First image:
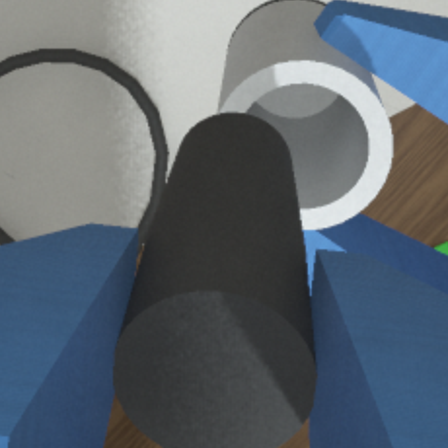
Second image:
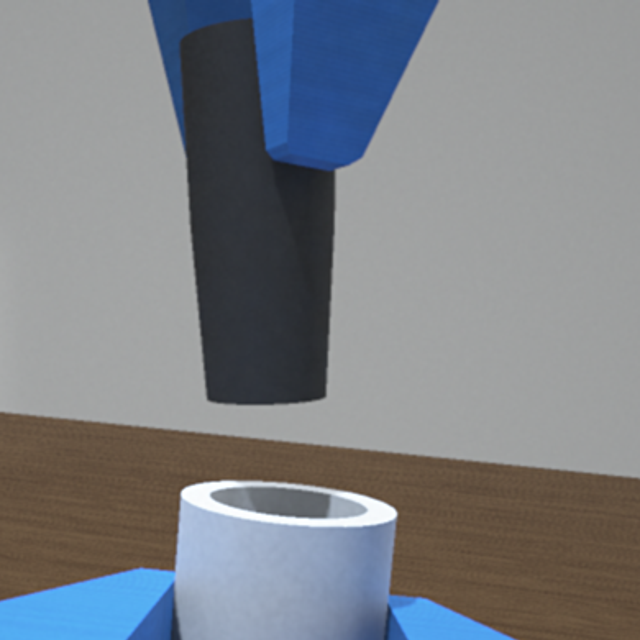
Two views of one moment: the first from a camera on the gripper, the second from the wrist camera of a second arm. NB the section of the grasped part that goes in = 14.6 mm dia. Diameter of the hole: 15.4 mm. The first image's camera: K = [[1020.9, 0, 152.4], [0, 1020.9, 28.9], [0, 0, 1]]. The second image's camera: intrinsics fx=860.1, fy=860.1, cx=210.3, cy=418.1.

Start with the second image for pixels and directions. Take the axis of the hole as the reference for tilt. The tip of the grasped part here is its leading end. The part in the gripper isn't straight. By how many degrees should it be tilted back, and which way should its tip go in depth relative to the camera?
3°, tip toward the camera
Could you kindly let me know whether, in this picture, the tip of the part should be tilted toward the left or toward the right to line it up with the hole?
The tip should be tilted toward the left.
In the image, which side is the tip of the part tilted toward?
Right
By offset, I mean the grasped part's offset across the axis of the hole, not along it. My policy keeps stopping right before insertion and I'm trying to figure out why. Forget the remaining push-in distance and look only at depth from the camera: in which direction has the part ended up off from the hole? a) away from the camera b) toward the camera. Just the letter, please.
a
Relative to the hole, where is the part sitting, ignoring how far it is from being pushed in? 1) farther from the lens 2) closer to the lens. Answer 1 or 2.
1
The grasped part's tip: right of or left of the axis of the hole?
left
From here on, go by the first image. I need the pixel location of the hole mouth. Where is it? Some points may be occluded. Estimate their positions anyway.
[301, 147]
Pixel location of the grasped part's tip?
[233, 164]
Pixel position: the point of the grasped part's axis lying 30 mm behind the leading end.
[217, 337]
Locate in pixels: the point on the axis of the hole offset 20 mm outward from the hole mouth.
[308, 215]
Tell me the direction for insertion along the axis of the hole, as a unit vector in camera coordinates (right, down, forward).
[0.11, -0.22, 0.97]
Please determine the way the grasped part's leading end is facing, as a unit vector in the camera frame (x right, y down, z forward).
[0.12, -0.33, 0.93]
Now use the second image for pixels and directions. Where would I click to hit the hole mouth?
[287, 501]
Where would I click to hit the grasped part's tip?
[266, 397]
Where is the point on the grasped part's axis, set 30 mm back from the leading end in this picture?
[259, 97]
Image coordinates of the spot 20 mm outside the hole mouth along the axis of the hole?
[306, 293]
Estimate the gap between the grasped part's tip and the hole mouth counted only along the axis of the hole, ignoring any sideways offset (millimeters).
9.4 mm
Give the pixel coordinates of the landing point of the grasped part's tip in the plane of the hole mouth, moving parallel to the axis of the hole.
[258, 486]
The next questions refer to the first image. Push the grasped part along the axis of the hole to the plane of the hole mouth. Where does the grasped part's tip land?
[236, 136]
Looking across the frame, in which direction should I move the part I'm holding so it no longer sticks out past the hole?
To the right.
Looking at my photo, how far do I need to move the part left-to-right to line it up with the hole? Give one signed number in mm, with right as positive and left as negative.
+7.5 mm
